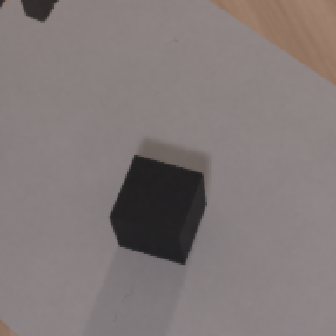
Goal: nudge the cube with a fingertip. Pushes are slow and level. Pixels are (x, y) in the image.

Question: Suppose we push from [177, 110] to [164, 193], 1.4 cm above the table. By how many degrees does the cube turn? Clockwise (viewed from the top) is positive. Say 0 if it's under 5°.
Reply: 0
